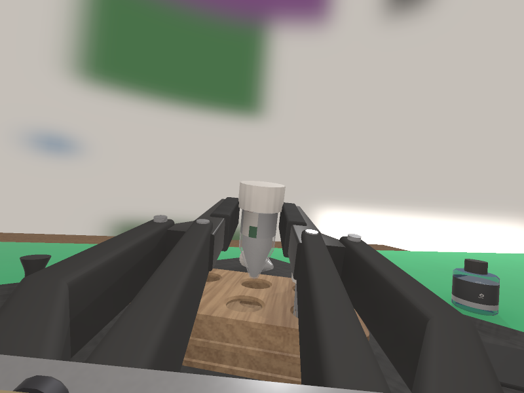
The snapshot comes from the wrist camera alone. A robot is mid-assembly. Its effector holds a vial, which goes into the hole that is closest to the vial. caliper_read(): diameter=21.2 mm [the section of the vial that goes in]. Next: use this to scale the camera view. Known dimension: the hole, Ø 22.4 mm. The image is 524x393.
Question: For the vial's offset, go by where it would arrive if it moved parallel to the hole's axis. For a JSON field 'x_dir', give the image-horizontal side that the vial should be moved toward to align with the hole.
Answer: left
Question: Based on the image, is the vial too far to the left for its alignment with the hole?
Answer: No
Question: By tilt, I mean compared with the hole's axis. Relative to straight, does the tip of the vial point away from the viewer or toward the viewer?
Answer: away
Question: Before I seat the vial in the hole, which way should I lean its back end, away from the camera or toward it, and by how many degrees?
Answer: Away from the camera, by 11 degrees.
